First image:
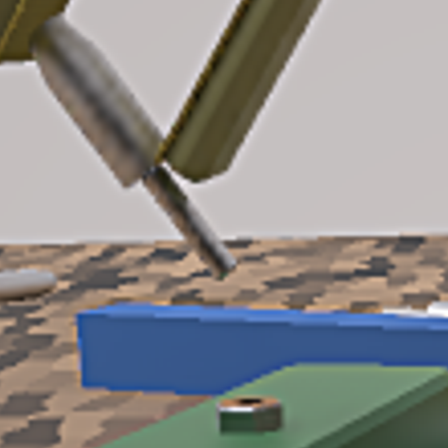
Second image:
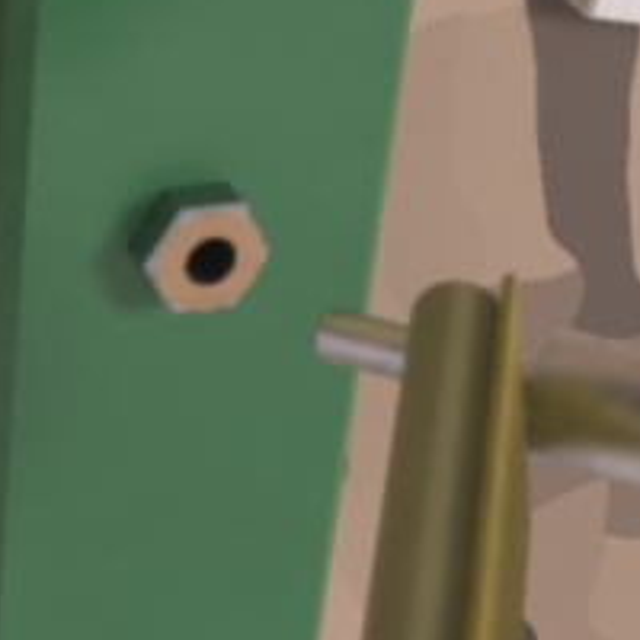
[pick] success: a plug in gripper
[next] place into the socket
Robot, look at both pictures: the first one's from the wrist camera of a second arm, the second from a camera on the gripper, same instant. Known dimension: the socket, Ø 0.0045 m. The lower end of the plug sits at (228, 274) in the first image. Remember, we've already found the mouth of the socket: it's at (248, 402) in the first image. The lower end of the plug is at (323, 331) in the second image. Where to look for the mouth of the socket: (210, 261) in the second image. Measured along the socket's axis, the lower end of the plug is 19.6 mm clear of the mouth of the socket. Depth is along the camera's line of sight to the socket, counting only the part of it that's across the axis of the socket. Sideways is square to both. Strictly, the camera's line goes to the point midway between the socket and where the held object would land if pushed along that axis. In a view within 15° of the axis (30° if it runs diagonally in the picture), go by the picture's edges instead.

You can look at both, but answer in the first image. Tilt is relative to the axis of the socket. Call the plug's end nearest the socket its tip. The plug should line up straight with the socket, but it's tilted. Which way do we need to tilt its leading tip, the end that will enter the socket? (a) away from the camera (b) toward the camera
a
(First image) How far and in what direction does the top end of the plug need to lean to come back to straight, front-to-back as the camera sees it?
7° toward the camera
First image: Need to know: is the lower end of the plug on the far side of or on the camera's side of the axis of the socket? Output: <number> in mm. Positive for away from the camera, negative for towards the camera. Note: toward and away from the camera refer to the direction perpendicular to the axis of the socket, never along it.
-4.9
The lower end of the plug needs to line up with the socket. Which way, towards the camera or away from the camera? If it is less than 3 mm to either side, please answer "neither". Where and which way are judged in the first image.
away
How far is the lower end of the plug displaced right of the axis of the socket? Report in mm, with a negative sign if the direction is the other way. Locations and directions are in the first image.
-1.6
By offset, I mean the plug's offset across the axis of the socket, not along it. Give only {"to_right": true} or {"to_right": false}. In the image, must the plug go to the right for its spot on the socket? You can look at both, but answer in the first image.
{"to_right": true}
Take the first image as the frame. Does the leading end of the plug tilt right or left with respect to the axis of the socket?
right
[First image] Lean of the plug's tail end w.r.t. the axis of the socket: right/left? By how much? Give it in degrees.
left, 33°
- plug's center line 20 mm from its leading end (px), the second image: (576, 398)
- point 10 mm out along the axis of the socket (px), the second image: (265, 324)
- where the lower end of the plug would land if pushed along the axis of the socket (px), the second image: (209, 204)
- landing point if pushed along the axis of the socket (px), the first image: (238, 408)
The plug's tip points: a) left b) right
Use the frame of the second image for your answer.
a
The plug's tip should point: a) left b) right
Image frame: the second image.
b
